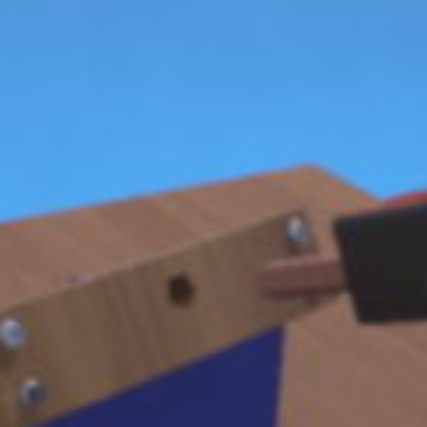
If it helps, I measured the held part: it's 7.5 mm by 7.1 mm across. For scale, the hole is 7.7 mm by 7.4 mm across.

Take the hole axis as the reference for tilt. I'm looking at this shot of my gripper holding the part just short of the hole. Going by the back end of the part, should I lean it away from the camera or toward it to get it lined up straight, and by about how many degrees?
Away from the camera, 6°
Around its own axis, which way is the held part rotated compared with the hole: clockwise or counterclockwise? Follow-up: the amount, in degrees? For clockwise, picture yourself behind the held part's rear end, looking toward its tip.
Can't tell exactly from this view: somewhere between 23 degrees clockwise and 5 degrees counterclockwise. A closer look or another angle would help.
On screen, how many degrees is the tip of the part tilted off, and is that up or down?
7°, up
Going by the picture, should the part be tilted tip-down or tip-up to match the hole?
tip-down
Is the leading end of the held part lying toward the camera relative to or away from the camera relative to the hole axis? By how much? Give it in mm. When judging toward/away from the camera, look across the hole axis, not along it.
Away, 10.1 mm
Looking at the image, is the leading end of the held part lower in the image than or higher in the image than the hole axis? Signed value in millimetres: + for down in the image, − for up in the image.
3.8
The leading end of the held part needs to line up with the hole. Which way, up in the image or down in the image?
Up
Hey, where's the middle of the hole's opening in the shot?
(181, 291)
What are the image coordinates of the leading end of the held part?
(268, 281)
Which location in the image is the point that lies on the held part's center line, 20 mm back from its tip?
(332, 274)
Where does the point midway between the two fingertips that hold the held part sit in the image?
(383, 258)
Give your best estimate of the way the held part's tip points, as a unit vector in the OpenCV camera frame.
[-0.43, 0.08, 0.90]
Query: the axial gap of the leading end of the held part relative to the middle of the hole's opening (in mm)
14.4 mm
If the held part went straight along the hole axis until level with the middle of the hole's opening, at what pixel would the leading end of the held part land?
(224, 296)
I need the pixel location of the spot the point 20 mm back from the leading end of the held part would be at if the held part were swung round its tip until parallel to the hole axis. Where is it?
(336, 257)
